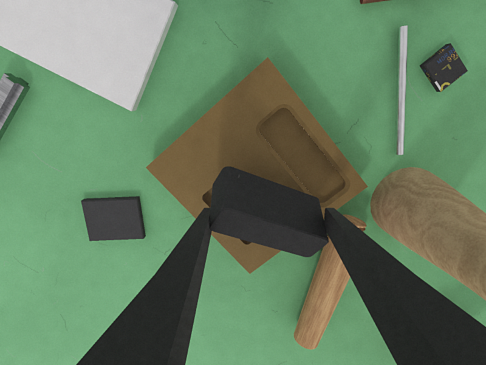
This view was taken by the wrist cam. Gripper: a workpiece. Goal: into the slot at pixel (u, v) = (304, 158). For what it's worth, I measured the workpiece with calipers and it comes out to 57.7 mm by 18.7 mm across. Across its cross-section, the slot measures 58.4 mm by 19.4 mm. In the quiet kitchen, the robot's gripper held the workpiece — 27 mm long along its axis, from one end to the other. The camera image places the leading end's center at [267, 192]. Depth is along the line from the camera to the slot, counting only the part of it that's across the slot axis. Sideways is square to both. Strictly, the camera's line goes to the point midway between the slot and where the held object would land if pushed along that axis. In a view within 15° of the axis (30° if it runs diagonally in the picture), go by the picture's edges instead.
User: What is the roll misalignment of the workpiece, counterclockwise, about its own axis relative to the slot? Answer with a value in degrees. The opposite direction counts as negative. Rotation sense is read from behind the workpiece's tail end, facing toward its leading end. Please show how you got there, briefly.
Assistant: Across its leading end, its midline runs from [218, 176] to [310, 207]
Matched to the slot, that would run from [231, 163] to [296, 217]
So it's rolled about 23° counterclockwise
Answer: 23
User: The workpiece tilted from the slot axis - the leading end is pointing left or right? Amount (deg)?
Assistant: right, 12°
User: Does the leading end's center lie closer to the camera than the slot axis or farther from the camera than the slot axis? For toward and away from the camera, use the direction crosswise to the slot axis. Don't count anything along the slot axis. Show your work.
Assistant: Leading end at [267, 192], slot at [304, 158]
Gap along the axis ≈ 9.5 mm
Pushed straight in, it lands at [265, 187]
Its miss has a component of 9.9 px farther from the camera
Scale that way ≈ 1.72 px/mm
Offset = 9.9 / 1.72 = 5.8 mm
Answer: farther
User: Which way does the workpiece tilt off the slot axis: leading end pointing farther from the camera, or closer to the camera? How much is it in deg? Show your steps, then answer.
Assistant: Leading end at [267, 192]
20 mm back along its center line: [269, 223]
If it were straight, that would be at [270, 206]
The difference has a component of 16.6 px farther from the camera
At about 1.94 px/mm, that's 16.6 / 1.94 = 8.6 mm
Its tail end leans asin(8.6 / 20) = 25° that way, so its leading end points closer to the camera
Answer: closer, 25°
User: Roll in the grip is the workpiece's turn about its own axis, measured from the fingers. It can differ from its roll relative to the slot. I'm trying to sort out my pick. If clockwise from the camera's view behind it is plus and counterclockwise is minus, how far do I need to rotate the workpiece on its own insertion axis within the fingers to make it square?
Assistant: -27°
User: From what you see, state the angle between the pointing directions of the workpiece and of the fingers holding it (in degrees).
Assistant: 29°
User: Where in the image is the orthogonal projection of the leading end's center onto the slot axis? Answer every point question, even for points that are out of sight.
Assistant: [307, 162]
